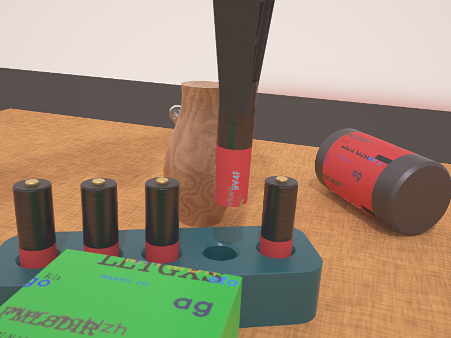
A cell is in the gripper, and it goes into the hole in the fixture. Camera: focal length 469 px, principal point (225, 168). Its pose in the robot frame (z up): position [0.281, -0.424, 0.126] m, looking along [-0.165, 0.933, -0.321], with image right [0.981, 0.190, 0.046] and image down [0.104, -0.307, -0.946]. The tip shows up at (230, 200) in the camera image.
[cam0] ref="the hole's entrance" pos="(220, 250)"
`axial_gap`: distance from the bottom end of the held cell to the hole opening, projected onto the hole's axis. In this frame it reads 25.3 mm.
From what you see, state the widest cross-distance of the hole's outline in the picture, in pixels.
34 px
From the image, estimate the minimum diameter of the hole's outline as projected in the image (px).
16 px
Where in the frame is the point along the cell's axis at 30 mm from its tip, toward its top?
(235, 130)
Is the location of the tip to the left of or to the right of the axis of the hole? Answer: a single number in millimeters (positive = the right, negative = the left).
3.2
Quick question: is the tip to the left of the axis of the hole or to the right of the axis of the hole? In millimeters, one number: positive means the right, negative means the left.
3.2
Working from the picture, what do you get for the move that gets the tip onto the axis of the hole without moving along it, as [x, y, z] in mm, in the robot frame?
[-3.7, 2.6, 0.0]
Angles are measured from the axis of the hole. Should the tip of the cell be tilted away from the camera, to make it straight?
No
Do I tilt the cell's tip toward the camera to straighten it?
Yes.
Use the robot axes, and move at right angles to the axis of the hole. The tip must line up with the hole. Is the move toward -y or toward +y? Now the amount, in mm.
+y, 2.6 mm
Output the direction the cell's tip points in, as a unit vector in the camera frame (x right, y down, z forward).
[-0.06, 0.93, 0.36]
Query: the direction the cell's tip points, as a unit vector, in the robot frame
[-0.02, 0.03, -1.00]
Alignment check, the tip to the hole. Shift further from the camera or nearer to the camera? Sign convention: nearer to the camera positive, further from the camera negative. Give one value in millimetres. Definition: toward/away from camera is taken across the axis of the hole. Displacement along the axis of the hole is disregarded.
-3.2
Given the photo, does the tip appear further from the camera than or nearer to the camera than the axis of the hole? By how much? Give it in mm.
nearer, 3.2 mm
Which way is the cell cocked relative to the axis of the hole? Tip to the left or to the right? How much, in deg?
left, 1°
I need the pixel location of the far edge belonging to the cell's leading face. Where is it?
(230, 193)
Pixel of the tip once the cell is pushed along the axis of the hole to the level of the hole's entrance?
(227, 254)
